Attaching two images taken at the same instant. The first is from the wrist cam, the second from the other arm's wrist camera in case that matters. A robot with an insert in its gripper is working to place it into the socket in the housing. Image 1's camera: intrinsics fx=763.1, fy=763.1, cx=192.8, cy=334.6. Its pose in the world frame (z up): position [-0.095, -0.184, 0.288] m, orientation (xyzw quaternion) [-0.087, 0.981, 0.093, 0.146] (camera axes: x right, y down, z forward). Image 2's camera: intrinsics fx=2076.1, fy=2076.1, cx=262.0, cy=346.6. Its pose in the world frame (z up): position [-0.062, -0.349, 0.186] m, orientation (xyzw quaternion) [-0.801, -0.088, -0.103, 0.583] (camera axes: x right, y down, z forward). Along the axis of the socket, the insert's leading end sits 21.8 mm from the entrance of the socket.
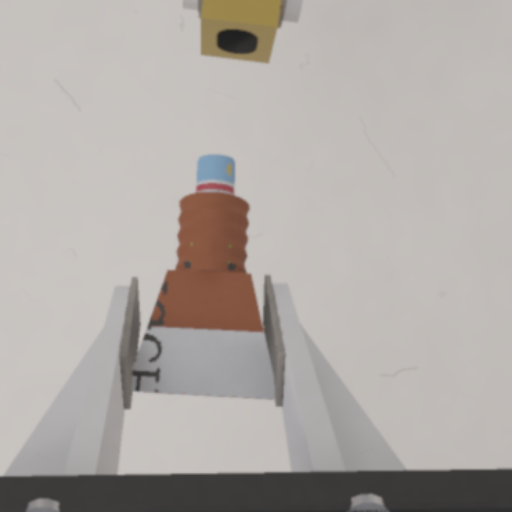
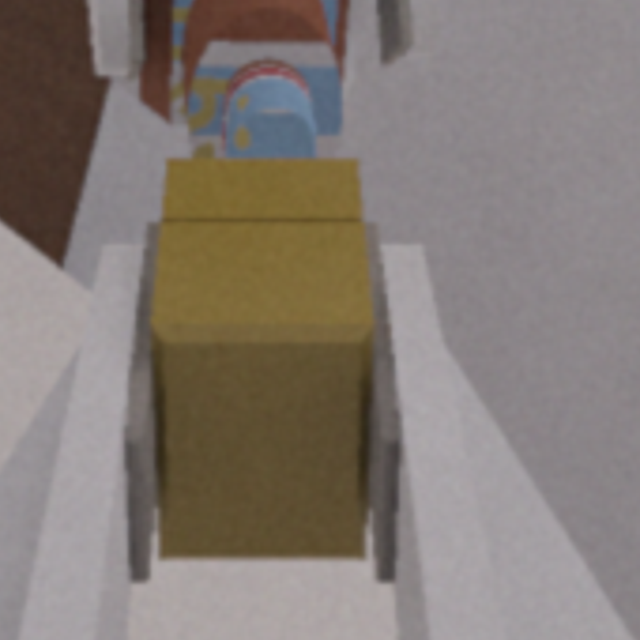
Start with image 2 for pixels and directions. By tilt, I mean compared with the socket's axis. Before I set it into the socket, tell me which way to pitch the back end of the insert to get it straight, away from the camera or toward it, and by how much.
Away from the camera by 4.6°

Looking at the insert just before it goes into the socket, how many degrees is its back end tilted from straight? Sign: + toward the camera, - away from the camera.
+4.6°

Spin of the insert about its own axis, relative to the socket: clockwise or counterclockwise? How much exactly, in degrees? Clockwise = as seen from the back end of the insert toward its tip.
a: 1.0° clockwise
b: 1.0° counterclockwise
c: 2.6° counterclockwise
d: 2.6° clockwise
c

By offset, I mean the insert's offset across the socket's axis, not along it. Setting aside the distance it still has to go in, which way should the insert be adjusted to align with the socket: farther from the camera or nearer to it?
Nearer

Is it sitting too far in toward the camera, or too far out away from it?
Too far out away from it

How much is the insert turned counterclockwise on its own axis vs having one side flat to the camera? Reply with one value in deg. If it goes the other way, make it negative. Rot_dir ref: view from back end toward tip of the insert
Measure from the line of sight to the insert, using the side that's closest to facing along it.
+10.8

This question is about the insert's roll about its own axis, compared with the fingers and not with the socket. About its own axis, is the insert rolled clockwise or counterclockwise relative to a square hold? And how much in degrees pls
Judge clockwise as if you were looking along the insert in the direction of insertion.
2.2° counterclockwise
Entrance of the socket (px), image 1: [236, 42]
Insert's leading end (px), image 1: [216, 163]
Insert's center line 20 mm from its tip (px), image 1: [211, 270]
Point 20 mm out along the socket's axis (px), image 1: [222, 151]
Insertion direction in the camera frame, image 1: [0.13, -0.99, 0.01]
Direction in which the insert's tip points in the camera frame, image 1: [0.06, -0.99, 0.09]
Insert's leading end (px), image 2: [272, 165]
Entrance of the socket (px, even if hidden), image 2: [262, 268]
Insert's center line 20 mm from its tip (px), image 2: [255, 53]
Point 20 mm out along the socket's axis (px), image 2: [262, 149]
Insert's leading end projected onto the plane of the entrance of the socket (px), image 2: [274, 295]
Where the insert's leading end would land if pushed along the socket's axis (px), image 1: [231, 46]
